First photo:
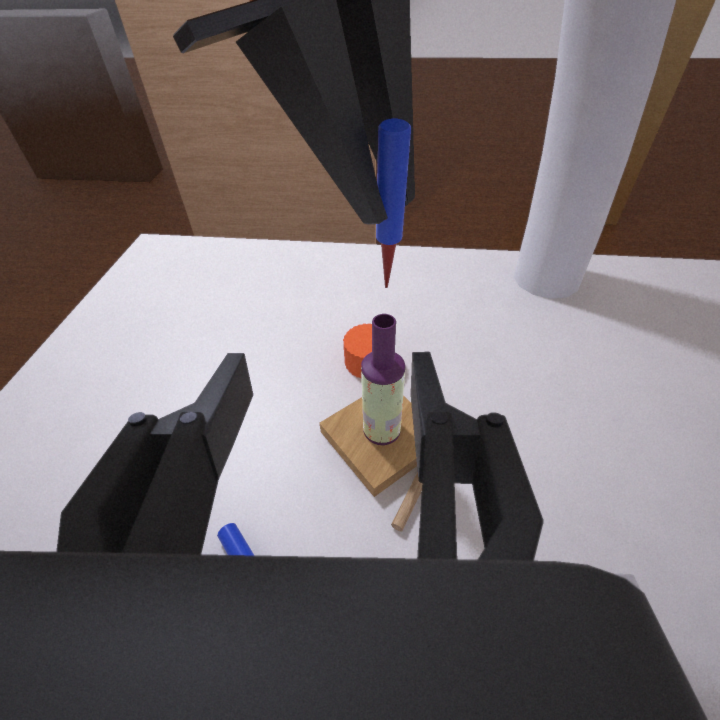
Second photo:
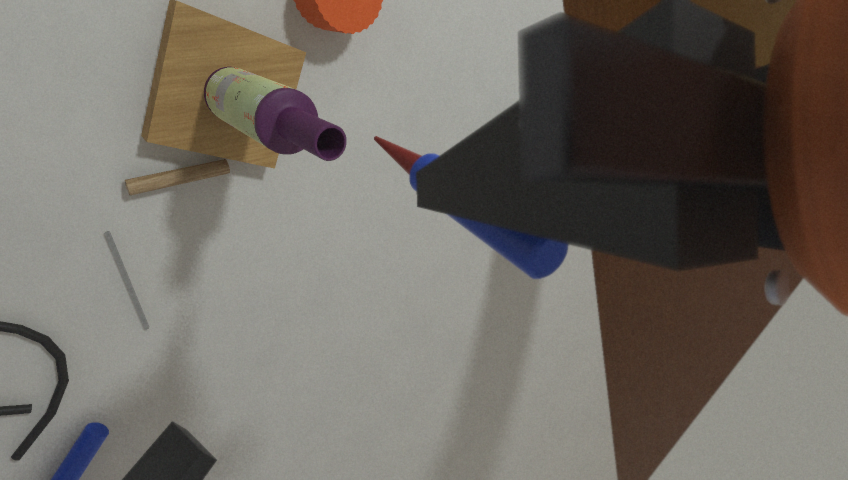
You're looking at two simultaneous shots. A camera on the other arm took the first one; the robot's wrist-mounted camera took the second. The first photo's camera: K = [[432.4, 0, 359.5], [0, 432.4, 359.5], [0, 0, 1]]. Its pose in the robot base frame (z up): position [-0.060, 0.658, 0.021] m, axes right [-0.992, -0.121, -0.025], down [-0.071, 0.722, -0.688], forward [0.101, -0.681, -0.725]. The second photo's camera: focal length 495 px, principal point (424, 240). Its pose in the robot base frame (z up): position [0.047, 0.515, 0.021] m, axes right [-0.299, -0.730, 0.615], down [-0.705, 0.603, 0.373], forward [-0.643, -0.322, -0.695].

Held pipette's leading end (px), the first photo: (386, 287)
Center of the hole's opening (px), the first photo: (384, 321)
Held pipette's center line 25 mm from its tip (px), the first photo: (388, 255)
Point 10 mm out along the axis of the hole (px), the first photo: (384, 308)
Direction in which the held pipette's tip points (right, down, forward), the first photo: [0.01, 0.60, 0.80]
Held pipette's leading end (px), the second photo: (375, 138)
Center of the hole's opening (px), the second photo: (330, 143)
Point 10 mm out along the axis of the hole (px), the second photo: (343, 149)
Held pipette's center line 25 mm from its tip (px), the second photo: (407, 160)
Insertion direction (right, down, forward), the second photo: [-0.61, -0.37, 0.69]
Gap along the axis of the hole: 17.8 mm
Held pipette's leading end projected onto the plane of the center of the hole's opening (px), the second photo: (352, 128)
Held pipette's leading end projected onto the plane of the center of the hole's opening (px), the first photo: (385, 309)

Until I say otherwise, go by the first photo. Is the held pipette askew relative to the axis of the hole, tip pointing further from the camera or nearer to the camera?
Further

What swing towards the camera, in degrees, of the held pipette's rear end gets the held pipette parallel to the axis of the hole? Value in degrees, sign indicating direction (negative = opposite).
-6.8

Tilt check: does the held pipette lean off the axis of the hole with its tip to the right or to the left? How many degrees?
Left, 1.2°

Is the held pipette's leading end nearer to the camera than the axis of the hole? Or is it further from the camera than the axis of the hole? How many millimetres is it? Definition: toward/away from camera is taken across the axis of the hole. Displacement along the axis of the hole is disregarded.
Further, 11.5 mm

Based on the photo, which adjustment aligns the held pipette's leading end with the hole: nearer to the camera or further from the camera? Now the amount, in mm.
Nearer, 11.5 mm

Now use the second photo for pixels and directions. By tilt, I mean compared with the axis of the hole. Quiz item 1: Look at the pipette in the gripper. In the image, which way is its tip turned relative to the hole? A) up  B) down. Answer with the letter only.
A

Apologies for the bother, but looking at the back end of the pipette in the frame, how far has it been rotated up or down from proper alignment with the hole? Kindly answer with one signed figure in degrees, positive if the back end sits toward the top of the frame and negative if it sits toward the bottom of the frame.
-6.4°
